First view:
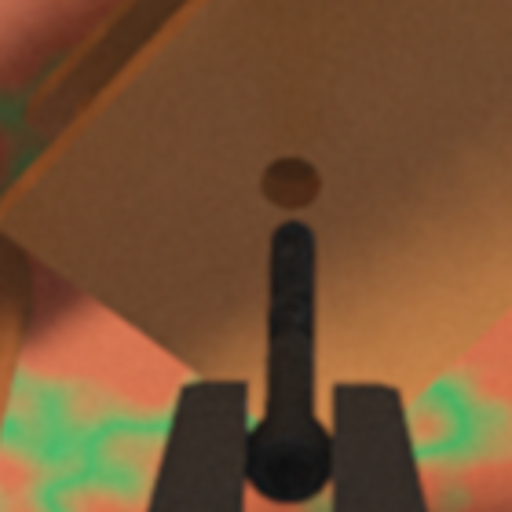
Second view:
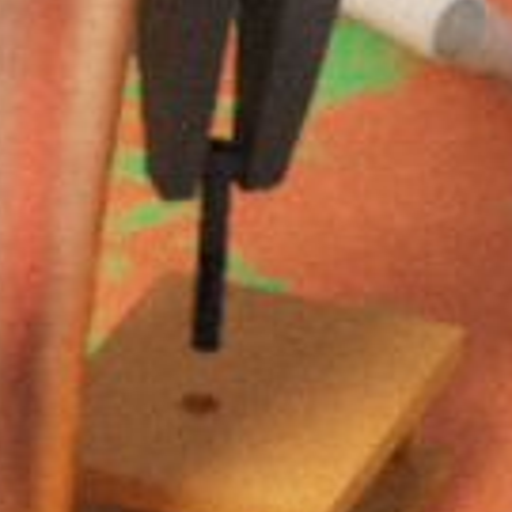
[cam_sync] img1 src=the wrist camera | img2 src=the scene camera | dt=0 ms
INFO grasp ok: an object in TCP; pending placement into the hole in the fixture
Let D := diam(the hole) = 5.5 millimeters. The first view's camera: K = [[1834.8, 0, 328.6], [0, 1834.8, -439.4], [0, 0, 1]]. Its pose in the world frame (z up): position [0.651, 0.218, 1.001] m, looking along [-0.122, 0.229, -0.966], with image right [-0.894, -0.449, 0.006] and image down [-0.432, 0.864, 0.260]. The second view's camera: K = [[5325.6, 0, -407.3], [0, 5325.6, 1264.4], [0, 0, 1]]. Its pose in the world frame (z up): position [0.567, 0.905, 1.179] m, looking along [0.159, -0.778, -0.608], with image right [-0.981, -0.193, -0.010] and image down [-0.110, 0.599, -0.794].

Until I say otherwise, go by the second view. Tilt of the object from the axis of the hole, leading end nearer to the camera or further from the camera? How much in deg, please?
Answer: 0°
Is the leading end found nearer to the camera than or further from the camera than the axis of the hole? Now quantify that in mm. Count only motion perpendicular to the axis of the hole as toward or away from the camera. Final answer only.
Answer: 0 mm
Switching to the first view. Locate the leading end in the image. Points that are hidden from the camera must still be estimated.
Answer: [293, 238]
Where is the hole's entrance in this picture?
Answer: [290, 183]
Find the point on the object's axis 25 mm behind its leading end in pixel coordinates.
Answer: [289, 452]
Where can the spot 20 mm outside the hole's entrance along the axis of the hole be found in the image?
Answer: [287, 332]
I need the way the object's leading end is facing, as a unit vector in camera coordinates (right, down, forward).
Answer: [-0.01, -0.26, 0.97]
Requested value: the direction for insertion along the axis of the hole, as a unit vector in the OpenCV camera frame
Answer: [-0.01, -0.26, 0.97]
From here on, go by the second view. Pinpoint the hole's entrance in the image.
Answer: [199, 404]
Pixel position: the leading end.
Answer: [205, 346]
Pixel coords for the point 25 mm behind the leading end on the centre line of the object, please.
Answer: [218, 162]
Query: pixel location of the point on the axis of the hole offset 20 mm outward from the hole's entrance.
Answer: [209, 259]
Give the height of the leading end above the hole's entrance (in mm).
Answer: 8 mm
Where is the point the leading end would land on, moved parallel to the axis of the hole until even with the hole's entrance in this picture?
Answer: [201, 403]
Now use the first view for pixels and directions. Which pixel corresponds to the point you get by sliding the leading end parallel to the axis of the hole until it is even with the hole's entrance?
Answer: [294, 183]
